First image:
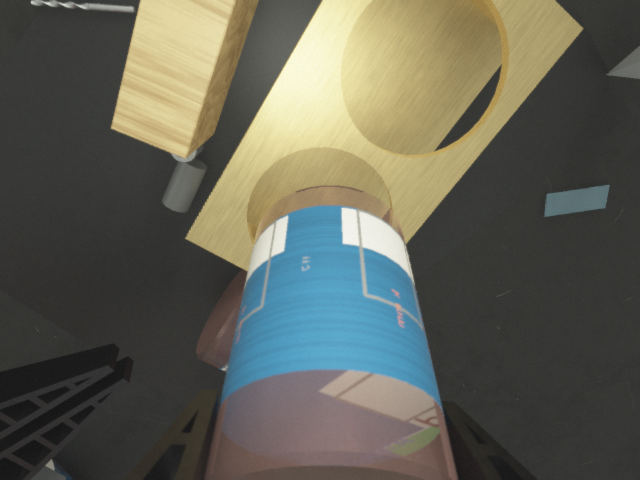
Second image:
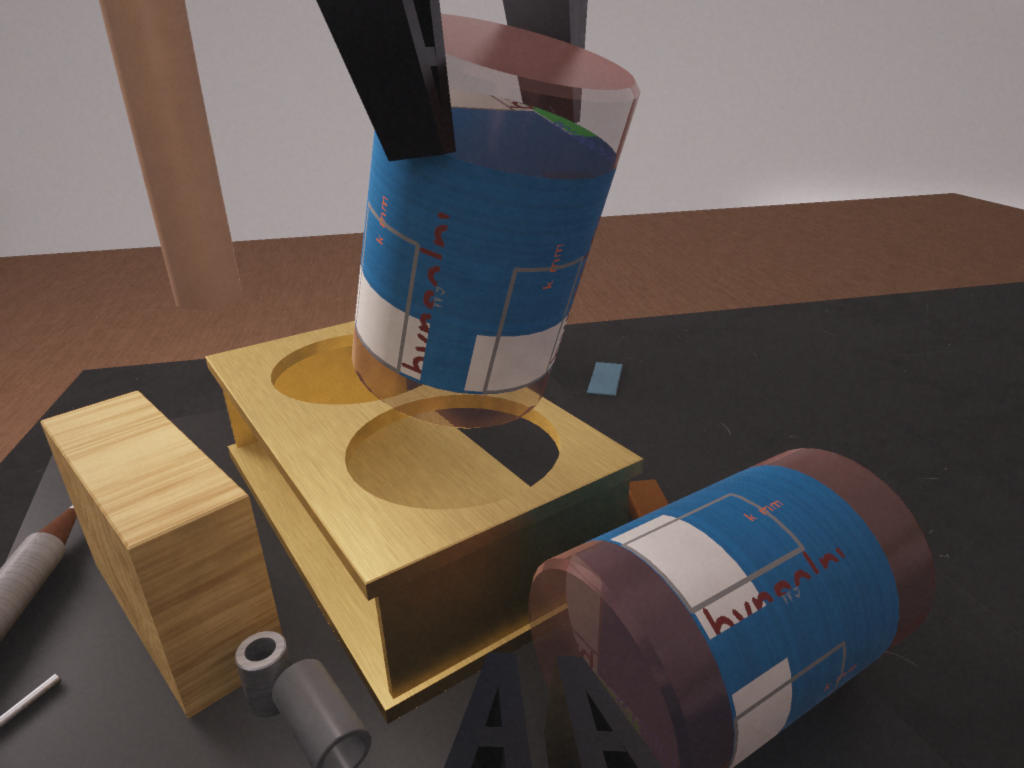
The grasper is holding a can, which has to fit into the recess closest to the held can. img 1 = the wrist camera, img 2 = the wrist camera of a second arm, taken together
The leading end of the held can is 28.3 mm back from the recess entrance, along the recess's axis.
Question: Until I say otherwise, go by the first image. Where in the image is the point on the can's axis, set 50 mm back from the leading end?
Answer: (329, 341)
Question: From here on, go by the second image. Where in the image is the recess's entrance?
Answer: (453, 443)
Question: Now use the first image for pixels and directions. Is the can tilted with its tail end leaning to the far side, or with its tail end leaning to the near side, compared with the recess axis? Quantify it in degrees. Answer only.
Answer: far side, 16°
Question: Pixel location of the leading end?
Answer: (329, 243)
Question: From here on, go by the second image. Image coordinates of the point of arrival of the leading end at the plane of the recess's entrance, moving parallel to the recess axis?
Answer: (455, 440)
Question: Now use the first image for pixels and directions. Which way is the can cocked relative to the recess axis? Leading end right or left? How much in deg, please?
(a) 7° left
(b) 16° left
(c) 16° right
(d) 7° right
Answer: d
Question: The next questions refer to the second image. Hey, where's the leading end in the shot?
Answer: (450, 367)
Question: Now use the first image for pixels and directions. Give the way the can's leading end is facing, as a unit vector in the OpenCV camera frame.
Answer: [0.02, -0.67, 0.75]
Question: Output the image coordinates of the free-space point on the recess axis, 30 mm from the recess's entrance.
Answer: (324, 246)
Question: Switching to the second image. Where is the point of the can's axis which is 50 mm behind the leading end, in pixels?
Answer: (479, 229)
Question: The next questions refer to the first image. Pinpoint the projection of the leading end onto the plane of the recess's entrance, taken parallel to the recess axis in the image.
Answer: (324, 219)
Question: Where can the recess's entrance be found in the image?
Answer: (320, 220)
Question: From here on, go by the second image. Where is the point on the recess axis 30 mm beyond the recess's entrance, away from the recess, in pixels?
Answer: (448, 365)
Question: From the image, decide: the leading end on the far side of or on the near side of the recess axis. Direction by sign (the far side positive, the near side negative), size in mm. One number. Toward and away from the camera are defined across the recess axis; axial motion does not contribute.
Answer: 2
